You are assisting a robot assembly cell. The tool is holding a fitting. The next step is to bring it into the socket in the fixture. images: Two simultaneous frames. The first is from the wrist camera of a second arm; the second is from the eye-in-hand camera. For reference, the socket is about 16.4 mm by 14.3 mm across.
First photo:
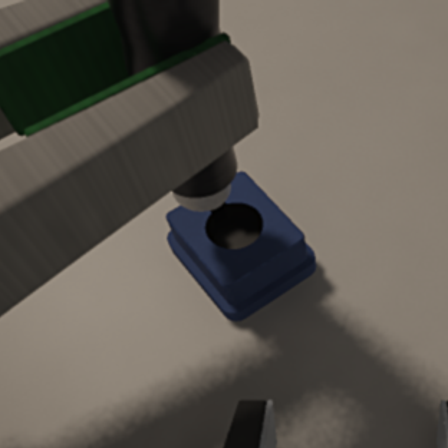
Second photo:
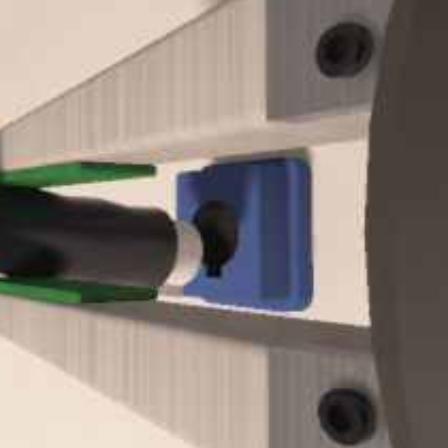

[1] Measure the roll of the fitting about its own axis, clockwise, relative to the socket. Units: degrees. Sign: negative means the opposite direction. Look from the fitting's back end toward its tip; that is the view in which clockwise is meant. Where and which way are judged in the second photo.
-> 0
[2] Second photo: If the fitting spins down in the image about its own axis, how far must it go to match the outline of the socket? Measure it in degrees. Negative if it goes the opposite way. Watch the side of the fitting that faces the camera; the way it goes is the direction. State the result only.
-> 0
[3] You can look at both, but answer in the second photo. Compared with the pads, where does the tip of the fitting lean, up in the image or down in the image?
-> Down
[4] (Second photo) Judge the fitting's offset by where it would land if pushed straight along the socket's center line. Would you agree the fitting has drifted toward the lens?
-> Yes
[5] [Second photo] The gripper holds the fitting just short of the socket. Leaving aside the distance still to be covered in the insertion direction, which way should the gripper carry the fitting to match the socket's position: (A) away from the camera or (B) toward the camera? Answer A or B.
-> A
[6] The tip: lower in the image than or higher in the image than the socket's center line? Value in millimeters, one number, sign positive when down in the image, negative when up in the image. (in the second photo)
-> +4.0
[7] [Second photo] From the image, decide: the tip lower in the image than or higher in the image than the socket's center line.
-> Lower
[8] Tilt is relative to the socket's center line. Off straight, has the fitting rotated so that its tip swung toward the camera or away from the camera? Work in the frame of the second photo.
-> Toward the camera
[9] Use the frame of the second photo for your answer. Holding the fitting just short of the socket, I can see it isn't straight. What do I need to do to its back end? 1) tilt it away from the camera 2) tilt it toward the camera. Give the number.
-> 2
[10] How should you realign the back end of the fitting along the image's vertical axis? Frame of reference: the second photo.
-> Tilt it down
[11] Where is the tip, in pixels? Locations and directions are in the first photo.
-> (201, 188)
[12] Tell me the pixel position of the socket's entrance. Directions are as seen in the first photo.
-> (234, 225)
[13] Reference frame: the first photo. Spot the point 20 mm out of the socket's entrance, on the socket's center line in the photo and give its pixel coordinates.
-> (217, 167)
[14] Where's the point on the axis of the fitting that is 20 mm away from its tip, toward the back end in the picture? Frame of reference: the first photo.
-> (189, 125)
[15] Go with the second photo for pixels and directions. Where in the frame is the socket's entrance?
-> (213, 234)
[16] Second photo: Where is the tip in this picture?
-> (180, 253)
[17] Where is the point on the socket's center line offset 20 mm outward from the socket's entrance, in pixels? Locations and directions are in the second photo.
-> (138, 233)
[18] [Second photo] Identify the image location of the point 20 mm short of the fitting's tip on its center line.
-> (96, 242)
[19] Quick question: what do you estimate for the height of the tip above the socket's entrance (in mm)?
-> 12.4
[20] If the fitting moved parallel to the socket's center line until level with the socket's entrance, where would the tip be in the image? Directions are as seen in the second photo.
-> (226, 252)
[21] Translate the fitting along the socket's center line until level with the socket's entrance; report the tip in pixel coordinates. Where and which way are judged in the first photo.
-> (213, 222)
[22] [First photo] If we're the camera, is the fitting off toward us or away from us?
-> away from us
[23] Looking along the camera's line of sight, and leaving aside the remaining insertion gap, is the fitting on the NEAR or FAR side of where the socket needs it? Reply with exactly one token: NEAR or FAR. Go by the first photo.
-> FAR
